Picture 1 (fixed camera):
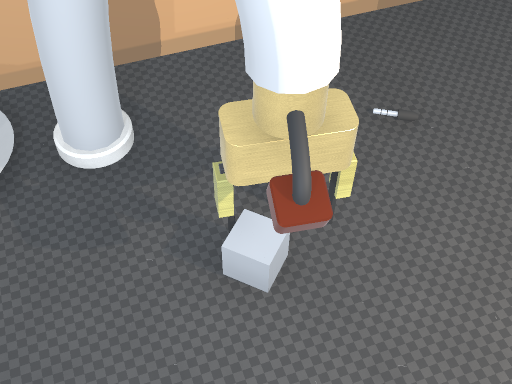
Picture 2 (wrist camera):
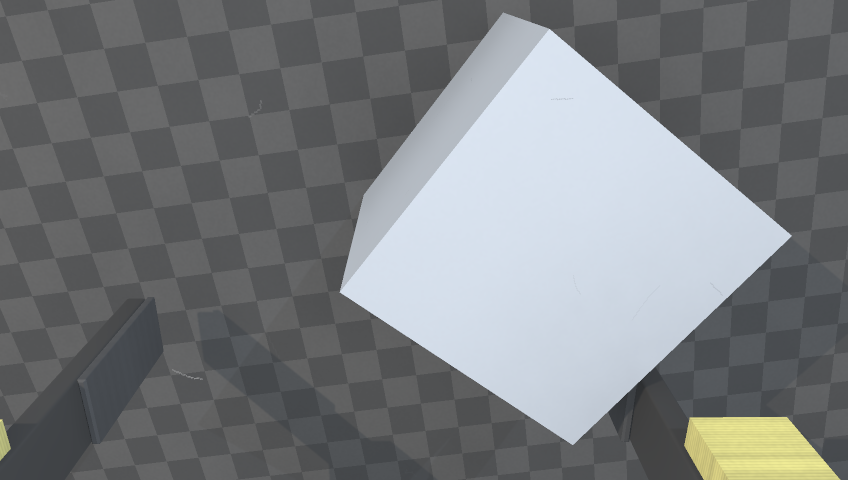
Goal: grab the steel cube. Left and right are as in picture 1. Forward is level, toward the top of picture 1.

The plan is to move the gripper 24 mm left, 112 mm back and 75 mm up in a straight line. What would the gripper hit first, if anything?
The steel cube
